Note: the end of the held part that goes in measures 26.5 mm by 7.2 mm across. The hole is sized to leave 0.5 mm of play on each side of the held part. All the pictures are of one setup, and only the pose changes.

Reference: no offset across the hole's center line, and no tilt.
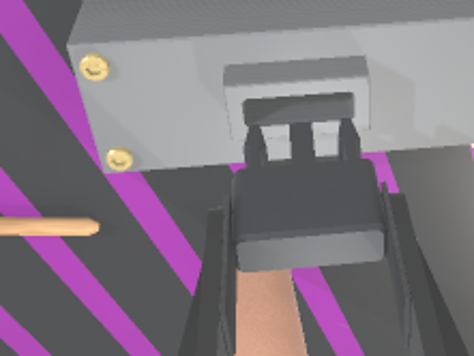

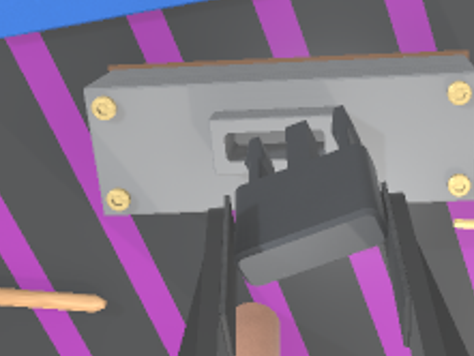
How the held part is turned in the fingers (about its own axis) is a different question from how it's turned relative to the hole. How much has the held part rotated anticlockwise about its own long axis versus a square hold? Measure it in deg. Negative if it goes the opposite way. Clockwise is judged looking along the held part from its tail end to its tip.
19

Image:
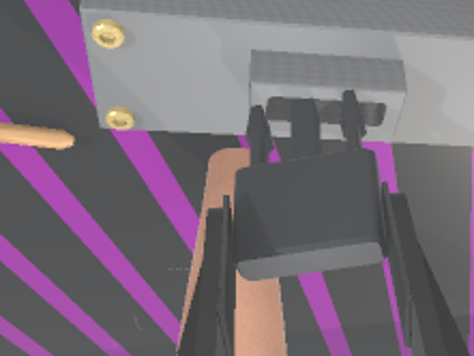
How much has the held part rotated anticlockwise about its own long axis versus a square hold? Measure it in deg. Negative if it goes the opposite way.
10

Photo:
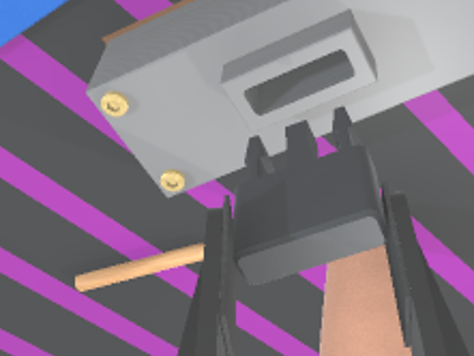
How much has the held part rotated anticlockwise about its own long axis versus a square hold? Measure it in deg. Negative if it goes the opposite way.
17
